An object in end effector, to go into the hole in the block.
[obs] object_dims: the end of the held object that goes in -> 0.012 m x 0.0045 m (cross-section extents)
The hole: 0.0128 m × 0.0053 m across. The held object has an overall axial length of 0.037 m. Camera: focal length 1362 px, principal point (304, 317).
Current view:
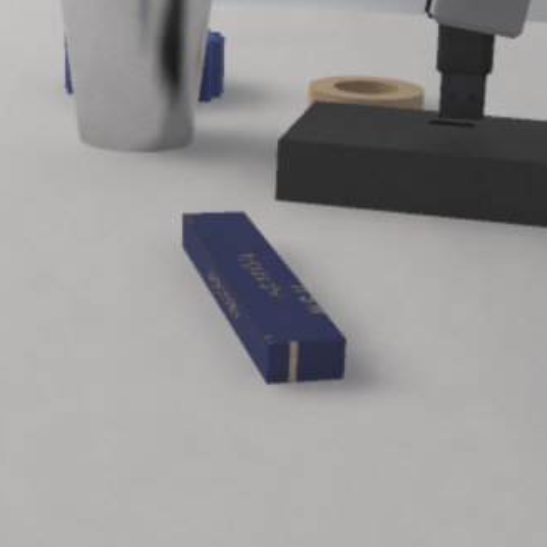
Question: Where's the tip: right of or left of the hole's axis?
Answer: Right
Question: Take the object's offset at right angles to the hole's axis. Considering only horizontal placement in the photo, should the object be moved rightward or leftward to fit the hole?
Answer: It should be moved leftward.
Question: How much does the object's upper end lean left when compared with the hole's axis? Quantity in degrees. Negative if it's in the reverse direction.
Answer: 1
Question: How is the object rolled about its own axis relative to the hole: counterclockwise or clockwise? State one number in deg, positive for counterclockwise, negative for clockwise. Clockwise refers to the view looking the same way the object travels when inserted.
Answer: 4
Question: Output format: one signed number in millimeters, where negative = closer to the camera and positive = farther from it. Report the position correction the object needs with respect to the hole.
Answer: 11.6
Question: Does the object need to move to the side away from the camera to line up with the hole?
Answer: Yes
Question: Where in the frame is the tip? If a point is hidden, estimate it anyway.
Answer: (461, 117)
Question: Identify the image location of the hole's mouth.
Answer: (452, 123)
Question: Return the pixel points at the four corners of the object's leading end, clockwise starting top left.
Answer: (438, 114), (483, 117), (483, 120), (438, 117)
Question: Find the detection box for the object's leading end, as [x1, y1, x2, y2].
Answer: [438, 114, 483, 120]
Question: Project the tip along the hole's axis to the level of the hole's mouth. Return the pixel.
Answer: (459, 133)
